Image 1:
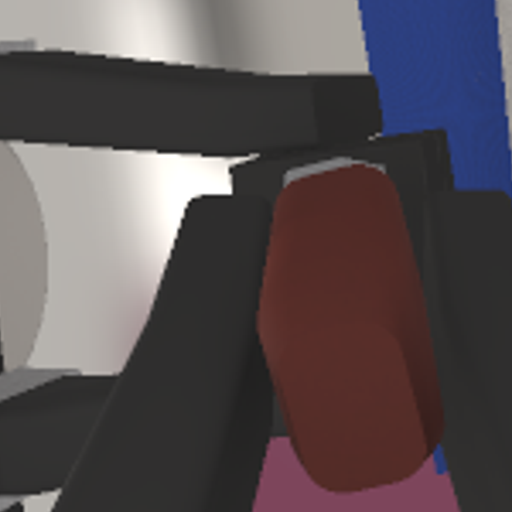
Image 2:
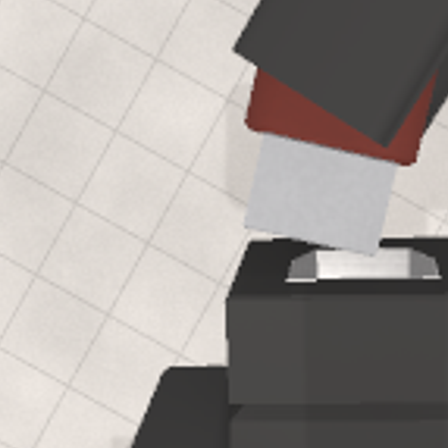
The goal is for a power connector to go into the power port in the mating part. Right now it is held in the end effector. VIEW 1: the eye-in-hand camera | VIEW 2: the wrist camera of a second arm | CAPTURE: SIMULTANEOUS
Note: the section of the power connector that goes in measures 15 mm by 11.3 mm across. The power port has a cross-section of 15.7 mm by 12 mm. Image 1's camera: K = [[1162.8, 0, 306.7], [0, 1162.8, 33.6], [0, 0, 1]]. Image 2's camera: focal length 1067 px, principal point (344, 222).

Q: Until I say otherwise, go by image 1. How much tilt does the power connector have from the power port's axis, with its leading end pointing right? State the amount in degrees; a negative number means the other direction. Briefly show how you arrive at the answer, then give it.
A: Leading end at (348, 217)
30 mm back along its center line: (350, 329)
If it were straight, that would be at (279, 263)
The difference has a component of 68.0 px right
At about 10.26 px/mm, that's 68.0 / 10.26 = 6.6 mm
Its back end leans asin(6.6 / 30) = 13° that way, so its leading end points left
Answer: -13
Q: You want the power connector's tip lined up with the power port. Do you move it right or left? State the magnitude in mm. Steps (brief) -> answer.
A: Leading end at (348, 217), power port at (339, 269)
Gap along the axis ≈ 2.3 mm
Pushed straight in, it lands at (352, 214)
Its miss has a component of 12.7 px right
Scale that way ≈ 8.02 px/mm
Offset = 12.7 / 8.02 = 1.6 mm
Answer: Left, 1.6 mm
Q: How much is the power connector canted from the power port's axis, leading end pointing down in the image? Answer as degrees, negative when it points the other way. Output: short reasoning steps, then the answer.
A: Leading end at (348, 217)
30 mm back along its center line: (350, 329)
If it were straight, that would be at (279, 263)
The difference has a component of 65.3 px down in the image
At about 10.58 px/mm, that's 65.3 / 10.58 = 6.2 mm
Its back end leans asin(6.2 / 30) = 12° that way, so its leading end points up in the image
Answer: -12
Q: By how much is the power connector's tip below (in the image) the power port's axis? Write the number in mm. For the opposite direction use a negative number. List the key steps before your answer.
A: Leading end at (348, 217), power port at (339, 269)
Gap along the axis ≈ 2.3 mm
Pushed straight in, it lands at (352, 214)
Its miss has a component of 55.3 px up in the image
Scale that way ≈ 8.22 px/mm
Offset = 55.3 / 8.22 = 6.7 mm
Answer: -6.7
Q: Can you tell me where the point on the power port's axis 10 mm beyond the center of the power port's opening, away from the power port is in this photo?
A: (319, 286)
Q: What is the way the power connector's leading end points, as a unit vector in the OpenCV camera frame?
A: [0.03, -0.20, 0.98]
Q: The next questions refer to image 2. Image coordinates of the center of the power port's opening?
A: (363, 263)
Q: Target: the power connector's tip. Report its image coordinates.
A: (307, 238)
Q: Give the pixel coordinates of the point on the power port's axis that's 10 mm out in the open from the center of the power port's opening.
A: (362, 176)
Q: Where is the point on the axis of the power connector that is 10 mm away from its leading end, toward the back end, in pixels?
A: (326, 153)
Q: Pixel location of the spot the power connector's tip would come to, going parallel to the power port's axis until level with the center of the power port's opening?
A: (307, 258)
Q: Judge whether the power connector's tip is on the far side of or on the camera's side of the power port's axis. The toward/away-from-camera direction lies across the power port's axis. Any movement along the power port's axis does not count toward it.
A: Far side
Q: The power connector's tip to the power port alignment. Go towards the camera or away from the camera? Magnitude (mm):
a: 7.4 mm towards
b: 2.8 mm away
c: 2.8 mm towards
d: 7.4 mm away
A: c
